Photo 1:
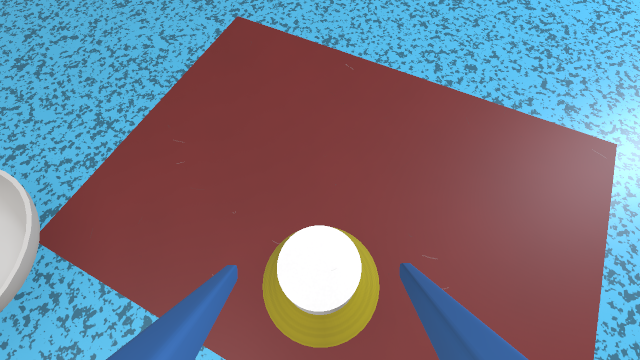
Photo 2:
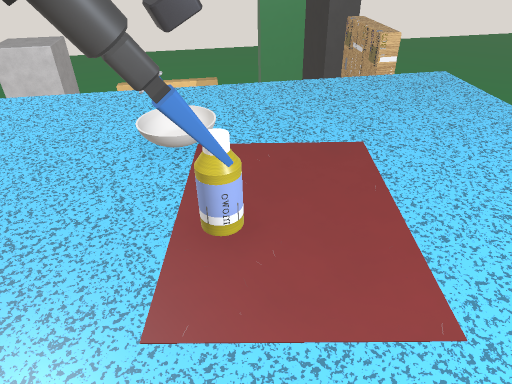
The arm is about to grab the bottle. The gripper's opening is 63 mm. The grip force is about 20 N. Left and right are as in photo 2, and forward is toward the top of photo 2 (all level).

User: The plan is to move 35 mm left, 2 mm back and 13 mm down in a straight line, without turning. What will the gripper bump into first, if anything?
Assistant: Nothing
